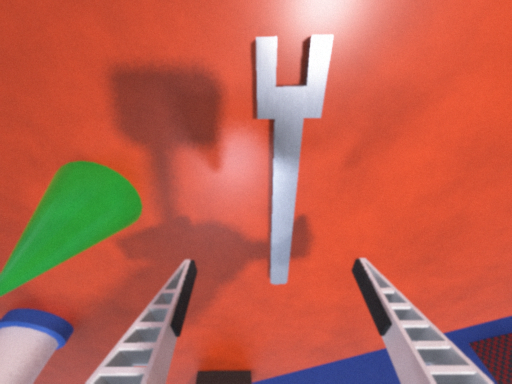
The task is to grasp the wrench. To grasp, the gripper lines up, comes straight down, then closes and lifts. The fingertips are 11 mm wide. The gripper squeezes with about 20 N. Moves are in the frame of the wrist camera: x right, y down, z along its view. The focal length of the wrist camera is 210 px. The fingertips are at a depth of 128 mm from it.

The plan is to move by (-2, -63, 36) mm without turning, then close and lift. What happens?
It's held firmly, and lifts cleanly.

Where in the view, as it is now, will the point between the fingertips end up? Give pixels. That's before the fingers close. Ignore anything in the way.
(268, 168)

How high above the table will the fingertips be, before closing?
8 mm

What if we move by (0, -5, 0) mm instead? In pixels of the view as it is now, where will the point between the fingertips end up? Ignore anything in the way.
(274, 257)

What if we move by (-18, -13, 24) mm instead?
(247, 235)
